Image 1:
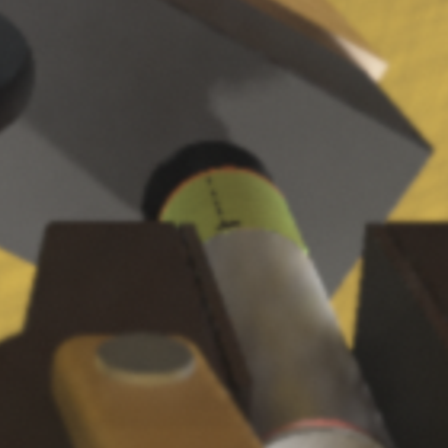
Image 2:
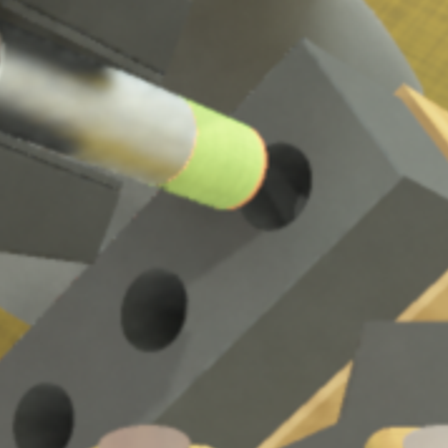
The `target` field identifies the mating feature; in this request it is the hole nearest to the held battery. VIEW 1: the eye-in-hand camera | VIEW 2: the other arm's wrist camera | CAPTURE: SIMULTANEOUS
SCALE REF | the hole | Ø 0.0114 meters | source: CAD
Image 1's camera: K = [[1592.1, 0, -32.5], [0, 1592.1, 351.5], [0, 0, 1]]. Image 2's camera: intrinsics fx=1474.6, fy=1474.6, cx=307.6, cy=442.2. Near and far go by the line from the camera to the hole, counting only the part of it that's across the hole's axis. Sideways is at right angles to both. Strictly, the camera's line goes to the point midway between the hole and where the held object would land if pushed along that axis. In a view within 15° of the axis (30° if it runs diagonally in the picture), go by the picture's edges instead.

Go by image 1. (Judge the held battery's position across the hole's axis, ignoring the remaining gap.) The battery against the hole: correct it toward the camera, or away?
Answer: away

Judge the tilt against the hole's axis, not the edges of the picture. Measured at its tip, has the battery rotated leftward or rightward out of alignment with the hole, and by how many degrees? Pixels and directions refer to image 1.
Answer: Rightward, 2°
